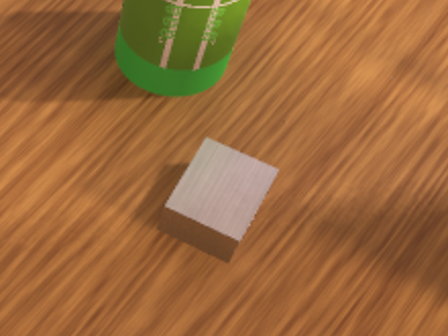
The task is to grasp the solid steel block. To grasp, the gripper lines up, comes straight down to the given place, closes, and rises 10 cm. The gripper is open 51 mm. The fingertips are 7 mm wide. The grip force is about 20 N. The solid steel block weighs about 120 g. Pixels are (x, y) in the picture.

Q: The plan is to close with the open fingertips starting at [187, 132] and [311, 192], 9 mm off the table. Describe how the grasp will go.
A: A finger catches its edge, and pushes it aside.
